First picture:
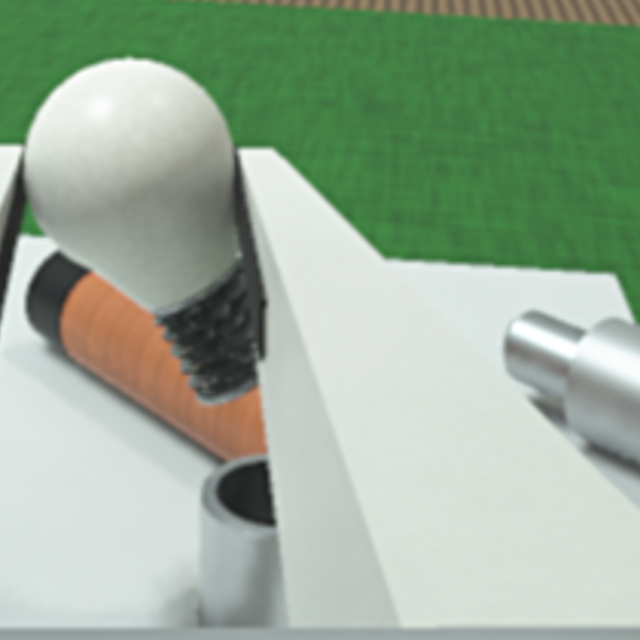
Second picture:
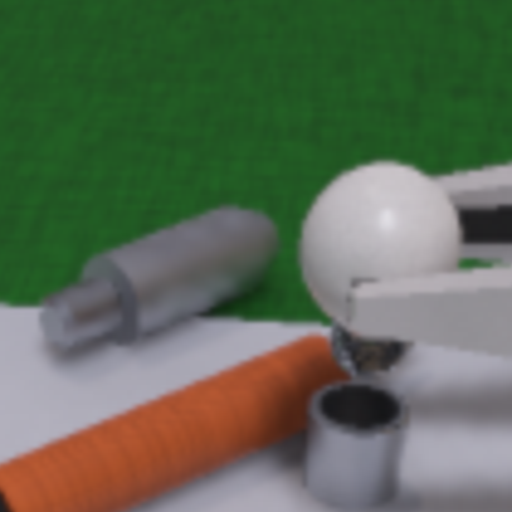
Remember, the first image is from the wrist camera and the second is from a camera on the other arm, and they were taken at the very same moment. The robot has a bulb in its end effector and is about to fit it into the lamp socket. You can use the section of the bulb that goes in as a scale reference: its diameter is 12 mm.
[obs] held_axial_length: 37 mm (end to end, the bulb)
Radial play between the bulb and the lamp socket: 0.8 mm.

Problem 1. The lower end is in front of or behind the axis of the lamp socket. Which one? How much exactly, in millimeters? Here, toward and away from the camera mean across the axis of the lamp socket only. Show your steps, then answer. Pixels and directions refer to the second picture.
The second picture: lower end at (366, 345), lamp socket at (359, 406)
The first picture: lower end at (244, 374), lamp socket at (277, 492)
Let g be the gap along the axis, d the offset away from the second picture's camera, and s the offset to the right in the second picture
s ≈ 0.0 mm
In the second picture it looks 9.3 mm out along the axis: 0.86 g + 0.51 d = 9.3
In the first picture it looks -3.9 mm across the axis (right is positive): 1.0 d - 0.09 s = -3.9
Solving: g = 13.1 mm, d = -3.9 mm
Answer: in front, 3.9 mm

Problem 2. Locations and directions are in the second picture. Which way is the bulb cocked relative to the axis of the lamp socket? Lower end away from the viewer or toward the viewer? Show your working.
If it were straight, the bulb would be seen about 62° from end-on
It's seen about 31° from end-on
Its tail end leans 62 - 31 = 31° toward the viewer, so its lower end points away from the viewer
Answer: away
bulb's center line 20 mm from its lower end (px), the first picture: (155, 213)
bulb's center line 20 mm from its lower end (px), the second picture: (376, 272)
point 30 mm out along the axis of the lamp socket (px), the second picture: (380, 231)
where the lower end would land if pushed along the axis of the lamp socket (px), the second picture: (357, 418)
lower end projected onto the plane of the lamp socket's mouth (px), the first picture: (241, 488)
